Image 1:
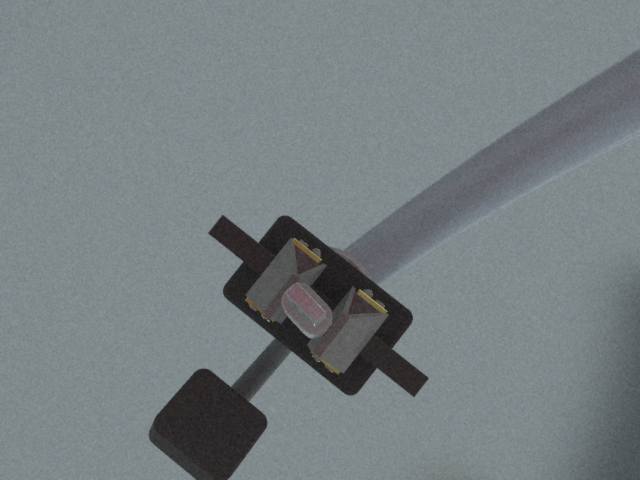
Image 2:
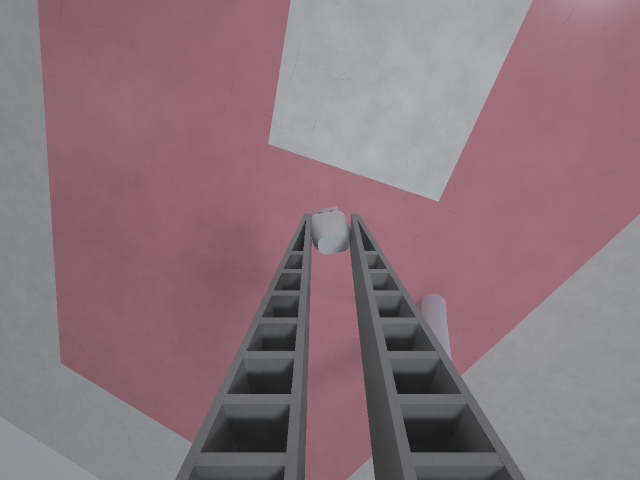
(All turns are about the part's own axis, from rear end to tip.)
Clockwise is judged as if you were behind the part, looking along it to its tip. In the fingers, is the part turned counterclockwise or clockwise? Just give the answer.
counterclockwise

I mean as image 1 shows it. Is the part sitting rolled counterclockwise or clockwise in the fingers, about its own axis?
clockwise

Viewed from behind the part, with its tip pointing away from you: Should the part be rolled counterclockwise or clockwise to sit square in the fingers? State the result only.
clockwise
